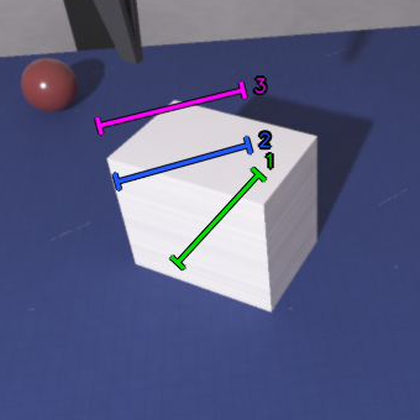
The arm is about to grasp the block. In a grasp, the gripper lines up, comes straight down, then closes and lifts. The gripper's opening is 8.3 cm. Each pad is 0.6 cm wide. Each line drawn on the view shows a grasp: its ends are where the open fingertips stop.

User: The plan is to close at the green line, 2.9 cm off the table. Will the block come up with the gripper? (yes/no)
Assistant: yes
